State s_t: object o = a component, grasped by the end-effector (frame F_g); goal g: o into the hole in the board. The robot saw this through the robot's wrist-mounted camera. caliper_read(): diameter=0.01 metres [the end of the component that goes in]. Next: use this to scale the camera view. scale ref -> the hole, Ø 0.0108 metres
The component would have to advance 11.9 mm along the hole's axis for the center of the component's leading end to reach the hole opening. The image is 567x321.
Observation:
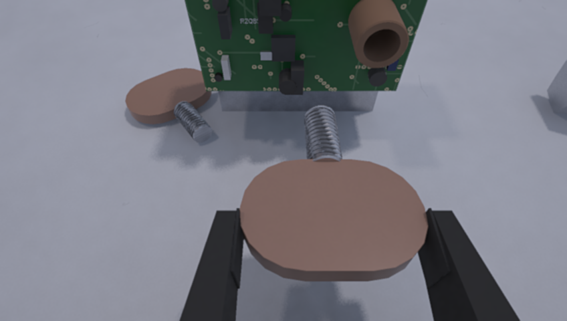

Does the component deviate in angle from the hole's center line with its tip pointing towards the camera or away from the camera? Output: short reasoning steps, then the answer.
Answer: Tip at [319, 116]
50 mm back along its center line: [337, 272]
If it were straight, that would be at [336, 276]
The difference has a component of 4.0 px towards the camera
At about 1.8 px/mm, that's 4.0 / 1.8 = 2.2 mm
Its rear end leans asin(2.2 / 50) = 3° that way, so its tip points away from the camera
Answer: away
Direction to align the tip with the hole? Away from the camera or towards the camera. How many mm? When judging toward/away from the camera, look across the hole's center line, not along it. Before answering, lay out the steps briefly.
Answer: Tip at [319, 116], hole at [381, 46]
Gap along the axis ≈ 11.9 mm
Pushed straight in, it lands at [317, 92]
Its miss has a component of 27.5 px away from the camera
Scale that way ≈ 2.58 px/mm
Offset = 27.5 / 2.58 = 10.7 mm
Answer: 10.7 mm towards
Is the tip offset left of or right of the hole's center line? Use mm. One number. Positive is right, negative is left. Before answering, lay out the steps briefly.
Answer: Tip at [319, 116], hole at [381, 46]
Gap along the axis ≈ 11.9 mm
Pushed straight in, it lands at [317, 92]
Its miss has a component of 72.8 px left
Scale that way ≈ 3.24 px/mm
Offset = 72.8 / 3.24 = 22.5 mm
Answer: -22.5
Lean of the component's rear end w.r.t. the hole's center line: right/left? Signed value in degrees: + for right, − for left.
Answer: 1
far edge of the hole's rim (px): [383, 61]
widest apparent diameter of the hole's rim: 40 px
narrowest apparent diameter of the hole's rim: 30 px
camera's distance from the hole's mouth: 10.4 cm
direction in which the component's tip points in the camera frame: [0.00, -0.75, 0.66]
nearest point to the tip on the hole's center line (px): [390, 70]
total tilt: 3 degrees
